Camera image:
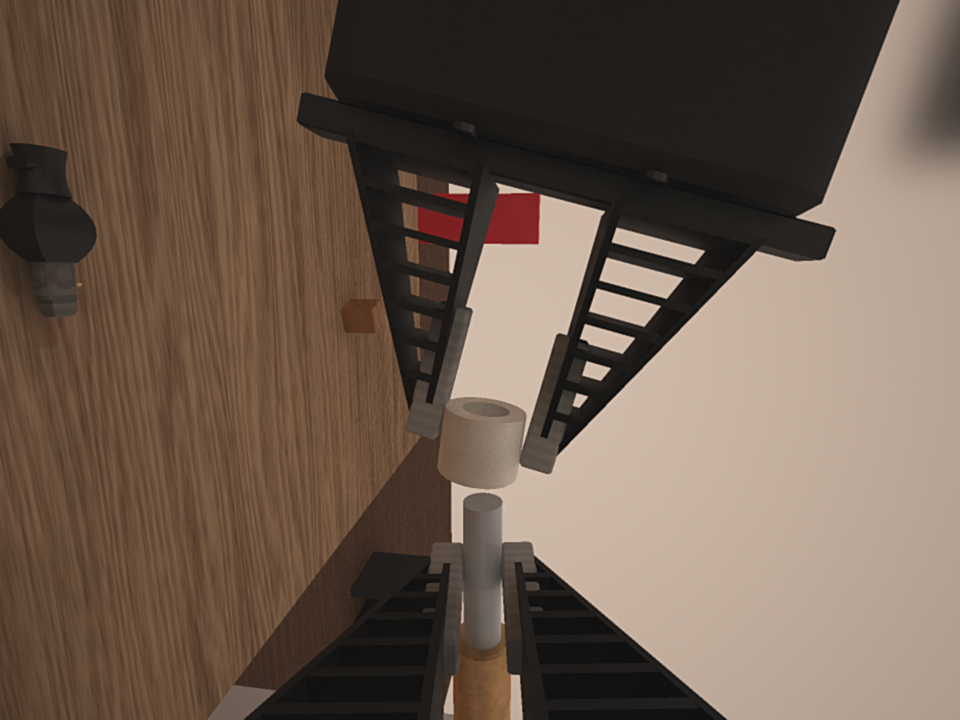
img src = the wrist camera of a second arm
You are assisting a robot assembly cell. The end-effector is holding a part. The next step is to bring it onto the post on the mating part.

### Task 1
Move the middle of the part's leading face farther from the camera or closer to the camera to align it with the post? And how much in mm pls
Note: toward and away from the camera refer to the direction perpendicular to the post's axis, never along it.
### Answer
closer, 3.3 mm
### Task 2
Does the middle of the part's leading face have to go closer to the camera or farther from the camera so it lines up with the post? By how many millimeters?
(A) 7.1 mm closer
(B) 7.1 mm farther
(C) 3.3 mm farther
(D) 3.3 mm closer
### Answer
D
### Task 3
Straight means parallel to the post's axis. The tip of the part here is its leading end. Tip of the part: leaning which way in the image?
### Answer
Left
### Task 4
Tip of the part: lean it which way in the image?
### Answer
Right
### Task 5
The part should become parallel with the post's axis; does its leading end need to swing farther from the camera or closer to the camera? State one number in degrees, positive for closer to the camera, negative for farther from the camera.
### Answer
0
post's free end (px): [482, 501]
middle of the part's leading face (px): [477, 471]
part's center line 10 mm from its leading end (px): [483, 427]
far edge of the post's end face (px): [482, 492]
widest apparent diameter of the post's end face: 40 px
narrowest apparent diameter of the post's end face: 19 px
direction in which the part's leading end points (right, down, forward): [-0.13, 0.97, 0.19]
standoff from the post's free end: 5.5 mm
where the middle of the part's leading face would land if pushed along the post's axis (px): [477, 494]
